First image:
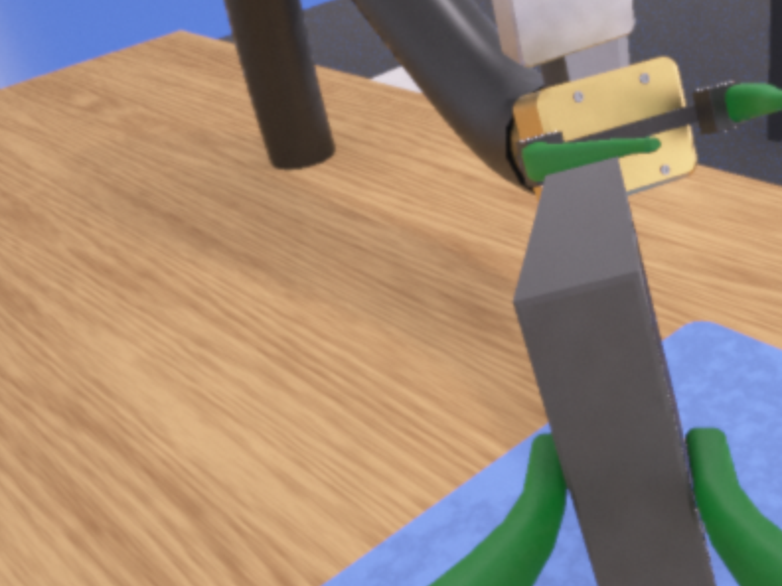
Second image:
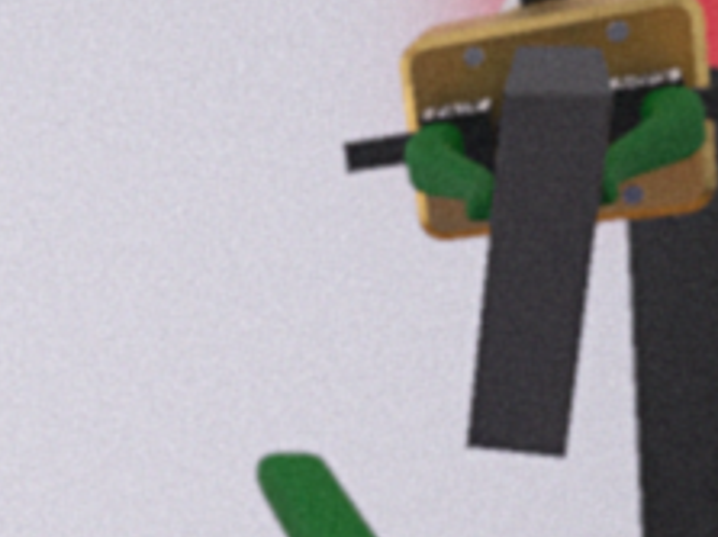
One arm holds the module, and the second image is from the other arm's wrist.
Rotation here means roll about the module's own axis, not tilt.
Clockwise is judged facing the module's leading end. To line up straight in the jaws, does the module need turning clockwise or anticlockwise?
Anticlockwise
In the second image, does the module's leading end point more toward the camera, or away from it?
Toward
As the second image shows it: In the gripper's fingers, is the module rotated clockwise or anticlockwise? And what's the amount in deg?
11.4 degrees clockwise
